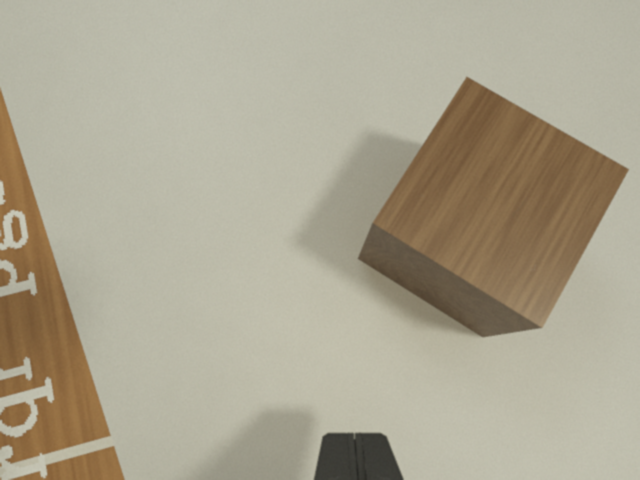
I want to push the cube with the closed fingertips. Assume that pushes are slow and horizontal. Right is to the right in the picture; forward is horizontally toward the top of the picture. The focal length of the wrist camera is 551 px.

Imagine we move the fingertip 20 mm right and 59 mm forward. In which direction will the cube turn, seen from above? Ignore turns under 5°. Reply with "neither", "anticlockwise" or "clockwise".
clockwise

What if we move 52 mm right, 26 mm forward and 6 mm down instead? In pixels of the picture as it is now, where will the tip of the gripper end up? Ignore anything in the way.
(543, 333)

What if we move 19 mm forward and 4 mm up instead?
(354, 359)

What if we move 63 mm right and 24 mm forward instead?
(595, 337)
